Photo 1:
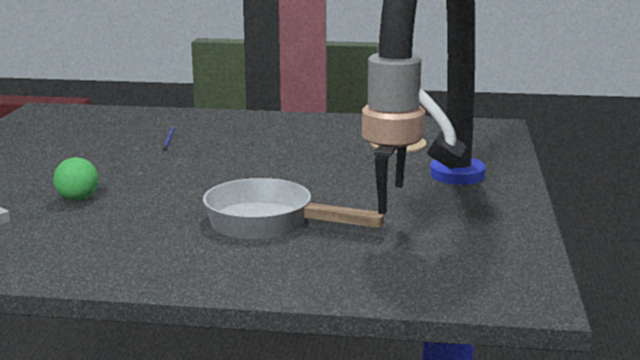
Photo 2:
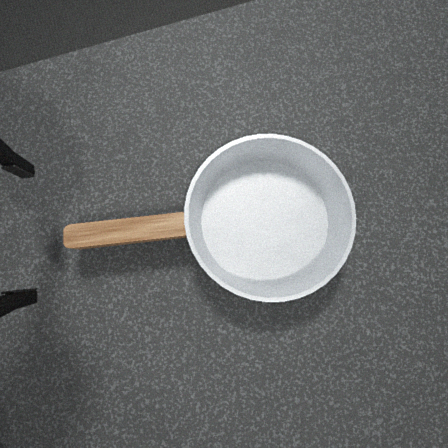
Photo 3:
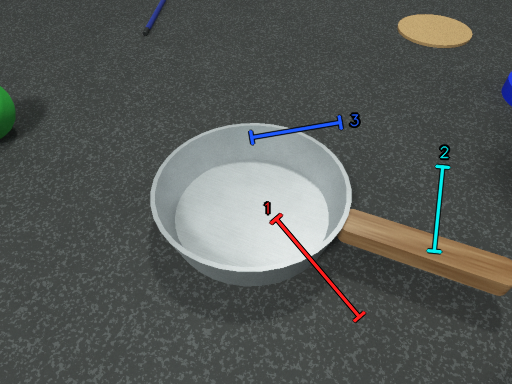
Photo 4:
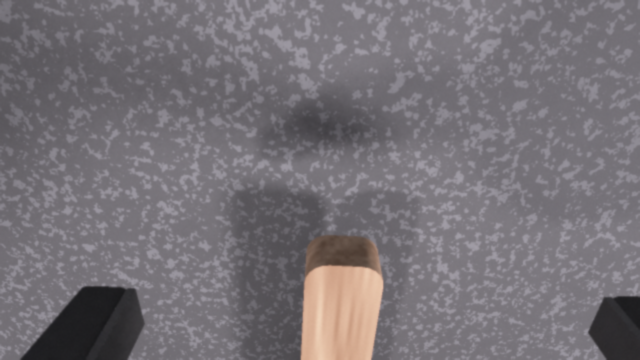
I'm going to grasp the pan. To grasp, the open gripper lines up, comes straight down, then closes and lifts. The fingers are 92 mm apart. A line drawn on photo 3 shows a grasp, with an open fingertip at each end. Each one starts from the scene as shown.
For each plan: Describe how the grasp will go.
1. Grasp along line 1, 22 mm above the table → It swings in the fingers, since they grip too far from its center of mass.
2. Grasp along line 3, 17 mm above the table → A finger hits the pan on the way in.
